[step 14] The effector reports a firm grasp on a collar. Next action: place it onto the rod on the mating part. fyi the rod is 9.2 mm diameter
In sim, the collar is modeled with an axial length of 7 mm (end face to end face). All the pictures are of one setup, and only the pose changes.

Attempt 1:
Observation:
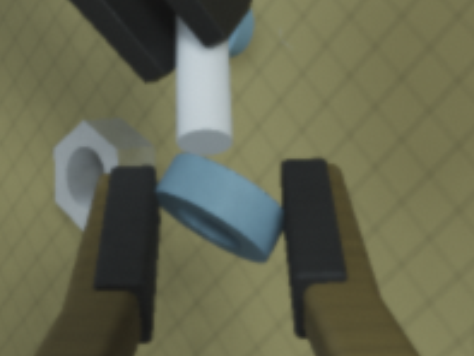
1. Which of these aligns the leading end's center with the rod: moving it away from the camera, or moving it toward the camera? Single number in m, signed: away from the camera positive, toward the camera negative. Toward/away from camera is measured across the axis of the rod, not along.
-0.0020
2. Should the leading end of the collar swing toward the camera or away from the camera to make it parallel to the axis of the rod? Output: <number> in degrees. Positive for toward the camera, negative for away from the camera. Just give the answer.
-9
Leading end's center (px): x=231, y=188
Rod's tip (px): x=205, y=142
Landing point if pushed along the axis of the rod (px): x=229, y=147
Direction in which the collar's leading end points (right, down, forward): [0.50, -0.78, 0.37]

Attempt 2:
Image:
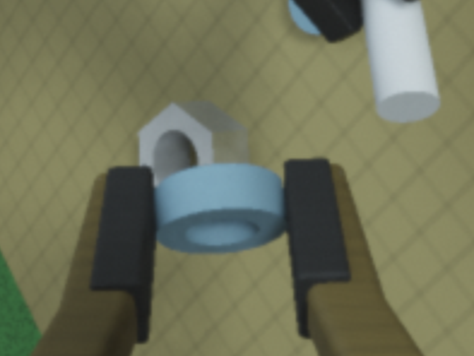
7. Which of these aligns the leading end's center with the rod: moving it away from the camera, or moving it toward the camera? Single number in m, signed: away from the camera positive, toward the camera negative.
-0.0164
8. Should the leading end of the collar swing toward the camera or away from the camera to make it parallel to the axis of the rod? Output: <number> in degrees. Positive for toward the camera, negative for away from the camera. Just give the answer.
-4
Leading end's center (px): x=218, y=188
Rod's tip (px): x=408, y=106
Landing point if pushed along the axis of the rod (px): x=217, y=171
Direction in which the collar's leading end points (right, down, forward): [-0.07, -0.84, 0.55]

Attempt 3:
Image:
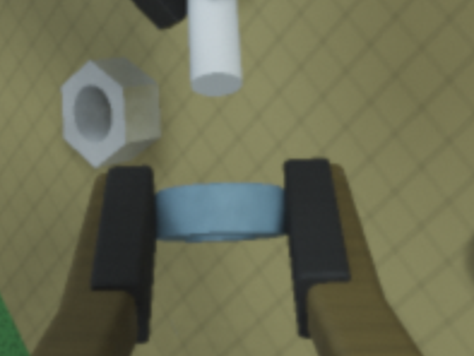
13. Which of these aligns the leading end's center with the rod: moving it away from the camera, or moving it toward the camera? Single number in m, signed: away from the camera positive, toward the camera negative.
0.0047
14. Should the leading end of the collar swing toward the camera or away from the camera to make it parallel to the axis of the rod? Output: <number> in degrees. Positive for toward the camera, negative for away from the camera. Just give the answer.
-14
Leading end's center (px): x=219, y=190
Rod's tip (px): x=216, y=84
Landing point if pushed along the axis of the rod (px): x=213, y=72
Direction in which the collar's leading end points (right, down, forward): [-0.03, -0.95, 0.31]

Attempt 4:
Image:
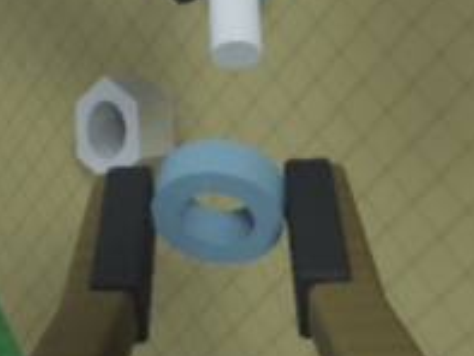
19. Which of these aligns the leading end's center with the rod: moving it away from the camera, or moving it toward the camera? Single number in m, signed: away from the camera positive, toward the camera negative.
-0.0002
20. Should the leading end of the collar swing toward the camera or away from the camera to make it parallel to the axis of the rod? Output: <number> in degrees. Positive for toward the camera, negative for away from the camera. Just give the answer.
18
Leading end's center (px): x=222, y=185
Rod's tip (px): x=236, y=54
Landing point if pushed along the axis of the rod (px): x=217, y=56
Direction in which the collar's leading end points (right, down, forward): [0.15, -0.58, 0.80]

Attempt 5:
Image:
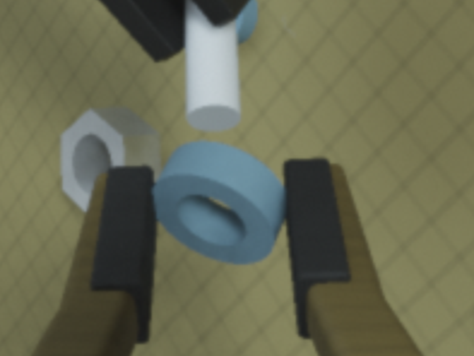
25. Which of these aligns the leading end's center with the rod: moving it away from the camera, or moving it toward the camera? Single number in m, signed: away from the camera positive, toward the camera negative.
-0.0002
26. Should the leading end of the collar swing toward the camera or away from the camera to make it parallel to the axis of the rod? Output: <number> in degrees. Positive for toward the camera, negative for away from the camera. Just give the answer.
13
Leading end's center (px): x=227, y=185
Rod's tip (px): x=213, y=118
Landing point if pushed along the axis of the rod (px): x=225, y=118
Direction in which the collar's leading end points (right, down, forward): [0.39, -0.61, 0.68]

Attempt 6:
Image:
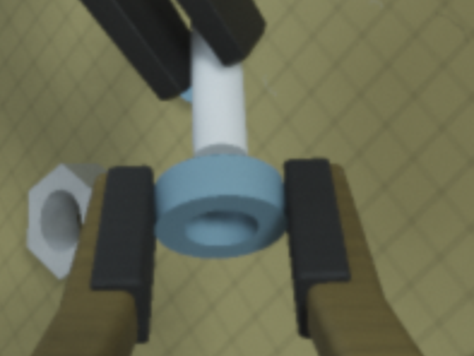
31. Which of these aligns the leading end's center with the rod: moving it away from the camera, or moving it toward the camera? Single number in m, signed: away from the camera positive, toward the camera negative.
0.0020
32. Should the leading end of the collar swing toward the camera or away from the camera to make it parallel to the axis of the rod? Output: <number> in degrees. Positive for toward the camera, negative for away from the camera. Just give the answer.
0
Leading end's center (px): x=218, y=187
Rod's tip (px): x=220, y=158
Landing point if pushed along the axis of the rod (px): x=217, y=151
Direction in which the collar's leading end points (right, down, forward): [-0.04, -0.75, 0.66]

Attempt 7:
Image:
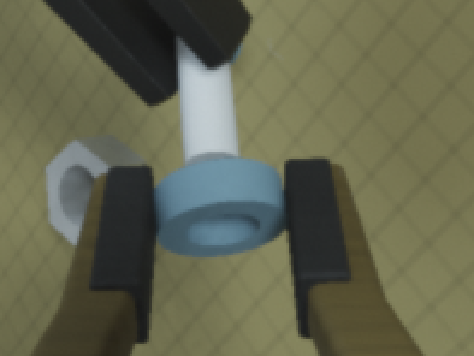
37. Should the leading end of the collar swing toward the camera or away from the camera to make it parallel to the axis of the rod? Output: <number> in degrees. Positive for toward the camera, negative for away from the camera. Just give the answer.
0
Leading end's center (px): x=216, y=188
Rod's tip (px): x=212, y=164
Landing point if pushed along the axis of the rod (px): x=214, y=164
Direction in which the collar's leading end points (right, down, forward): [-0.12, -0.79, 0.60]
